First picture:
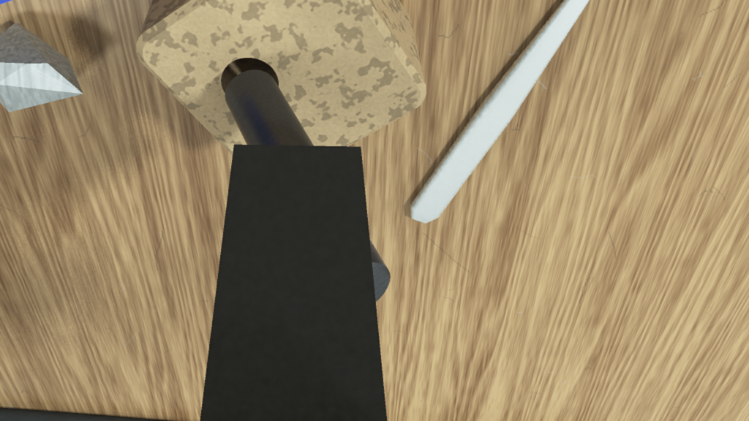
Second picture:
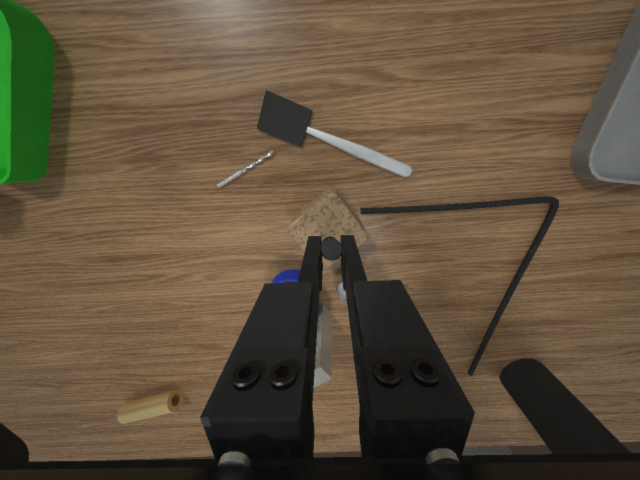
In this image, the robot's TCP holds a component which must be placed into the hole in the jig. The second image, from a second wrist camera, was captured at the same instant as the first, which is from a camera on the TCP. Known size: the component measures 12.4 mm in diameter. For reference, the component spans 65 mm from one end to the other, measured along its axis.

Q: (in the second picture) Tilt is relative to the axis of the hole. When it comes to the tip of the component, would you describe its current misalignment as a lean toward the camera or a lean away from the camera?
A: Away

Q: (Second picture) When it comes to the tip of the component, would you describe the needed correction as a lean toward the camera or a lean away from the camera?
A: Toward
